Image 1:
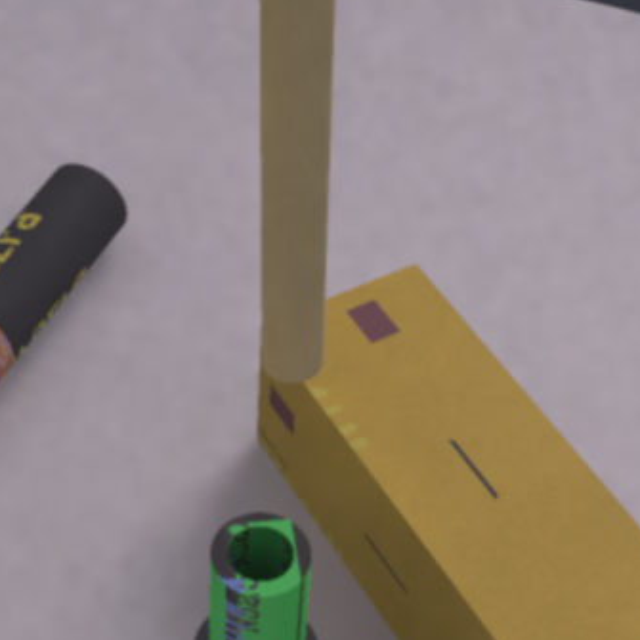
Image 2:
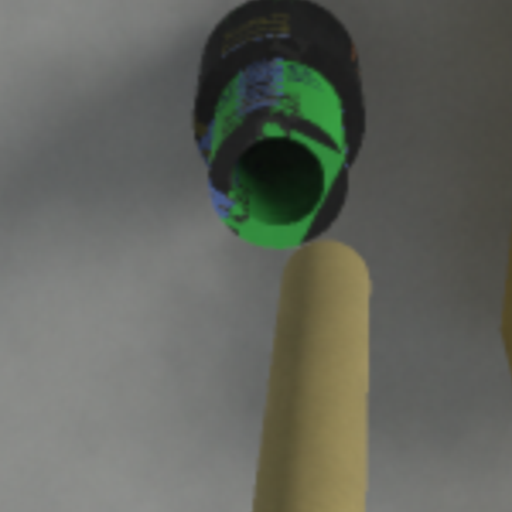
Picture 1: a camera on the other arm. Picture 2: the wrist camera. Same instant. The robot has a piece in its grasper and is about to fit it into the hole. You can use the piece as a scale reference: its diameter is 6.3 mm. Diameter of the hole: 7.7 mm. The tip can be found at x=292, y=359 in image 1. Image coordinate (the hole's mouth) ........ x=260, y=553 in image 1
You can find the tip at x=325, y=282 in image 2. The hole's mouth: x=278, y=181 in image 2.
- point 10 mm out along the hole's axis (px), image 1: x=263, y=501
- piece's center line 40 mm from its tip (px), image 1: x=296, y=59
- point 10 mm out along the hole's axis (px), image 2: x=278, y=214
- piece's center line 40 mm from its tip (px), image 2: x=310, y=490
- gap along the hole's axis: 31 mm
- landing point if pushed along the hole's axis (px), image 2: x=320, y=171
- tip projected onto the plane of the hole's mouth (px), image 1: x=281, y=535

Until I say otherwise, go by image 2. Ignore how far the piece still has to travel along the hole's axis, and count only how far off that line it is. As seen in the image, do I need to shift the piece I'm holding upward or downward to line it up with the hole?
downward

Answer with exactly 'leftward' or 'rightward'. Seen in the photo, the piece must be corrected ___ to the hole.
leftward

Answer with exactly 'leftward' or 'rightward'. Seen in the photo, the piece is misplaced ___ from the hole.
rightward

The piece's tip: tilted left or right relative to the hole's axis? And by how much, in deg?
right, 2.0 deg

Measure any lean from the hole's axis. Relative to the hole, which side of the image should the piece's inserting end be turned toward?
Left

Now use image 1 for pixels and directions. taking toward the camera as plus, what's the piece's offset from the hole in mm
-3 mm

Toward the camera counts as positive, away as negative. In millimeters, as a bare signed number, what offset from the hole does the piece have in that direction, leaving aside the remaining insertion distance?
-3
